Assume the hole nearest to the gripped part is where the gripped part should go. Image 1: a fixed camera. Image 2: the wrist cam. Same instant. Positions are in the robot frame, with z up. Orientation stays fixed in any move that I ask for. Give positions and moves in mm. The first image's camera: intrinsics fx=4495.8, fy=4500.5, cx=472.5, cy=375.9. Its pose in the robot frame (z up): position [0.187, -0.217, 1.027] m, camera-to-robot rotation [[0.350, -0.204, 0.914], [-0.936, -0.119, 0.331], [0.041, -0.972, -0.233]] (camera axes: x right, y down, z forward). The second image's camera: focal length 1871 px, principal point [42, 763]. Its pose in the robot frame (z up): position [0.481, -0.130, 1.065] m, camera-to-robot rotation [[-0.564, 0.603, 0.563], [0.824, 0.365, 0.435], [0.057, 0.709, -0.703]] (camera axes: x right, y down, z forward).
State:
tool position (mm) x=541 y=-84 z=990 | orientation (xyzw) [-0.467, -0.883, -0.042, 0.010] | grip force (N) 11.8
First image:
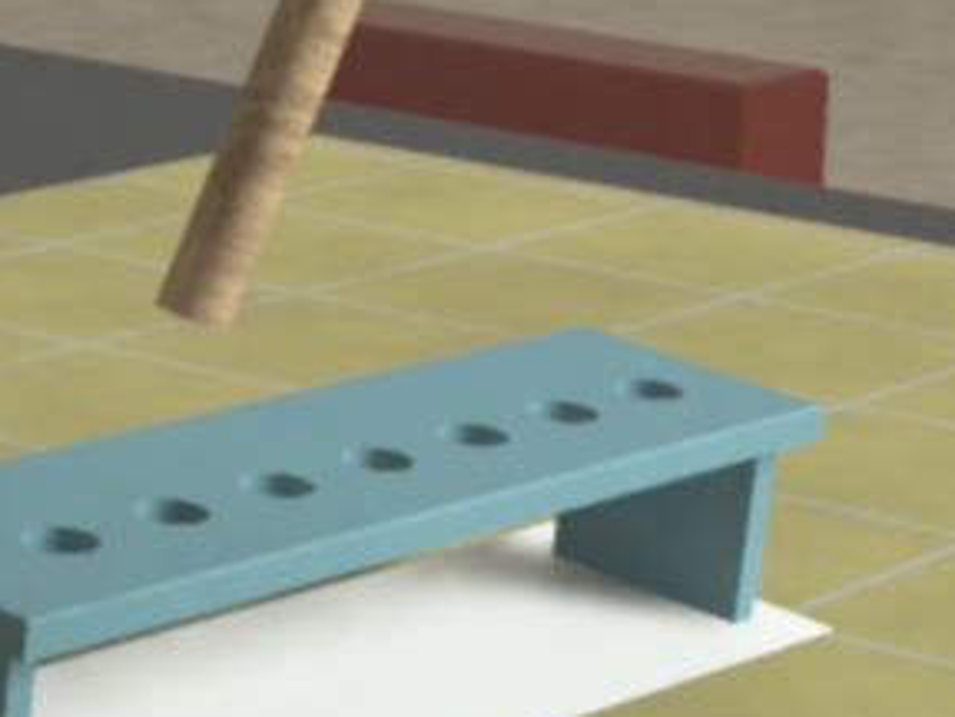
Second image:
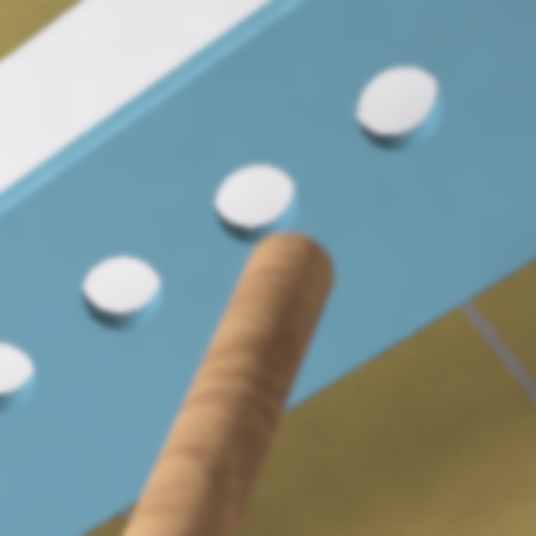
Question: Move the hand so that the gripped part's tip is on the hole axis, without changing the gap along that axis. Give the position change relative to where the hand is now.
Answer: x=3 y=1 z=0

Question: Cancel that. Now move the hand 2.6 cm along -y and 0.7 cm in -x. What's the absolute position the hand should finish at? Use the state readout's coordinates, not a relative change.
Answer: x=534 y=-110 z=990
